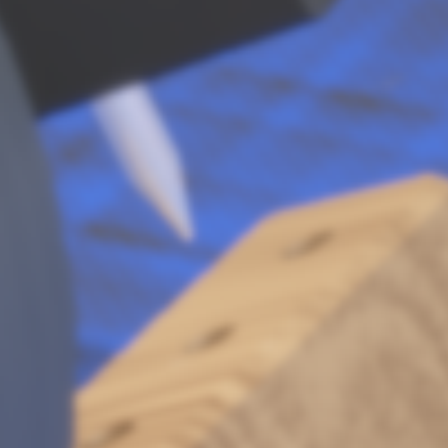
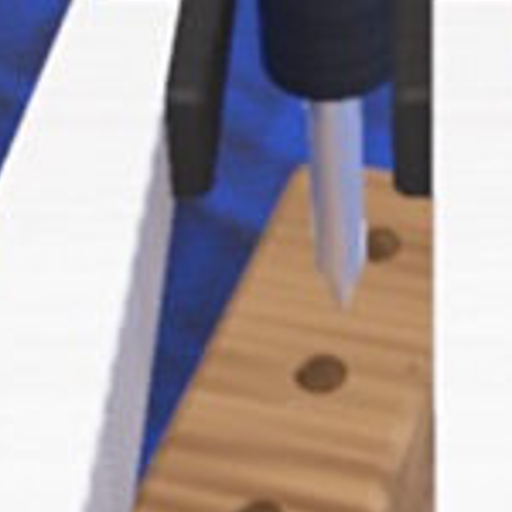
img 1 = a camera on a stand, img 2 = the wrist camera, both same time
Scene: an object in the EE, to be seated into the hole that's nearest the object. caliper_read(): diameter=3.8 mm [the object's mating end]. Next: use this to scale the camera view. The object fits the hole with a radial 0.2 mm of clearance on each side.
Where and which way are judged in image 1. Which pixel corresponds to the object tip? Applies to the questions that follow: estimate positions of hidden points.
[188, 238]

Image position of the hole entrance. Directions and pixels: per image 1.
[209, 338]

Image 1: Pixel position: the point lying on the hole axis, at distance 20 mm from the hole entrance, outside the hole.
[89, 82]

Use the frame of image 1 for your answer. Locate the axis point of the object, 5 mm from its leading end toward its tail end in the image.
[157, 175]

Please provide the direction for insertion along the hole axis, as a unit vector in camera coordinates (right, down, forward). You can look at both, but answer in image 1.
[0.41, 0.86, 0.30]

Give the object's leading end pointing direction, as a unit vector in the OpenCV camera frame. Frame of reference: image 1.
[0.42, 0.84, 0.35]

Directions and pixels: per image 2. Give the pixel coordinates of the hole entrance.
[320, 373]

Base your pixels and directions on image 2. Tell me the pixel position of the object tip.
[342, 307]

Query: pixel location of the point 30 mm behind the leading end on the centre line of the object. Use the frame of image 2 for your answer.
[329, 5]

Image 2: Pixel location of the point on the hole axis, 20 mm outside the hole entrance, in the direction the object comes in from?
[312, 180]

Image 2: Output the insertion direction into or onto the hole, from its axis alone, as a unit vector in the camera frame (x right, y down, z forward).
[0.00, 0.83, 0.55]

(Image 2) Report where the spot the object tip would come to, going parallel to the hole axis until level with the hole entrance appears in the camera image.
[344, 375]

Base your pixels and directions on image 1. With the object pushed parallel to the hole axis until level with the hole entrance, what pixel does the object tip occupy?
[232, 331]

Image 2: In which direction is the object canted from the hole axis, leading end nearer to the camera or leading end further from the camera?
further

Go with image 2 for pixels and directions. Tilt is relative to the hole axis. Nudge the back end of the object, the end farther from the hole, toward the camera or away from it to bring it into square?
Away from it

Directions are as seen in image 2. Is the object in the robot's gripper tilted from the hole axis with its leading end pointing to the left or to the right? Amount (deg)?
0°

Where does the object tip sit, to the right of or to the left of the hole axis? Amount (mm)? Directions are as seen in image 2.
right, 1.8 mm

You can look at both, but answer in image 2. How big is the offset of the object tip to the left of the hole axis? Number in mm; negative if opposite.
-1.8

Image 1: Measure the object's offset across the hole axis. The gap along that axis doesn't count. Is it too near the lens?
Yes
